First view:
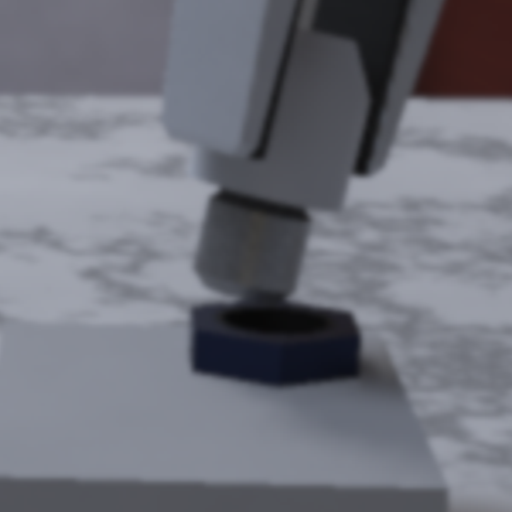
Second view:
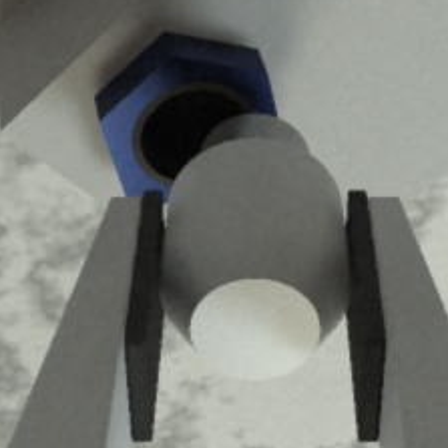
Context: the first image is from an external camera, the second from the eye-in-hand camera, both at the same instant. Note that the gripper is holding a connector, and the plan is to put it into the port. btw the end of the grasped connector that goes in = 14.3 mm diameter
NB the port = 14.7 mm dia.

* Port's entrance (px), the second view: [195, 137]

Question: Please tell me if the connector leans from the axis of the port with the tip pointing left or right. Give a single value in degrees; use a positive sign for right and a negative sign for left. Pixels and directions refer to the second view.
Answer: 10.4

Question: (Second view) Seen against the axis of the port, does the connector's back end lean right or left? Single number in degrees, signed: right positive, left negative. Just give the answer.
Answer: -10.4
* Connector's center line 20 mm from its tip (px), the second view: [255, 242]
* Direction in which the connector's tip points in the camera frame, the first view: [-0.24, 0.96, 0.13]
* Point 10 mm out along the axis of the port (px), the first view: [278, 248]
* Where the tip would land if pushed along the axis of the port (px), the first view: [238, 327]
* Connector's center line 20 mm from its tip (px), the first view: [275, 149]
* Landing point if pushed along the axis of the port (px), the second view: [248, 134]

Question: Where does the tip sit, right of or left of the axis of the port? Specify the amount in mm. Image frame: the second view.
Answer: 7 mm right

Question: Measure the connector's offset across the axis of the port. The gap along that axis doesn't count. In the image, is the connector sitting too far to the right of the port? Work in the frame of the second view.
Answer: Yes
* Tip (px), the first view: [240, 295]
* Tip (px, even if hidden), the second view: [255, 154]

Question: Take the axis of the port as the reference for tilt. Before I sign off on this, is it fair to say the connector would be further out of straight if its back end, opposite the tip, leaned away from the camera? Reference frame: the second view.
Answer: No

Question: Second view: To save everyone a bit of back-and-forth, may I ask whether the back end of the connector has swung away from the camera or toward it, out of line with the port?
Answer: Toward
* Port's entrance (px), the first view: [274, 319]
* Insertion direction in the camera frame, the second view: [-0.20, -0.63, 0.75]

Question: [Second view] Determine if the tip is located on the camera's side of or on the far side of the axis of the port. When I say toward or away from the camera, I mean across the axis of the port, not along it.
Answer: Far side

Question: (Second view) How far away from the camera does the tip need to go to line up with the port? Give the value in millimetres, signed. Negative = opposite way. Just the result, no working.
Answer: -2

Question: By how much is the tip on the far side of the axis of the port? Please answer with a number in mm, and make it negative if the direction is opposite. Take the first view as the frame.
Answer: -5

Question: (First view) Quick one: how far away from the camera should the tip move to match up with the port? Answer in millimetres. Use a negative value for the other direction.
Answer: 5
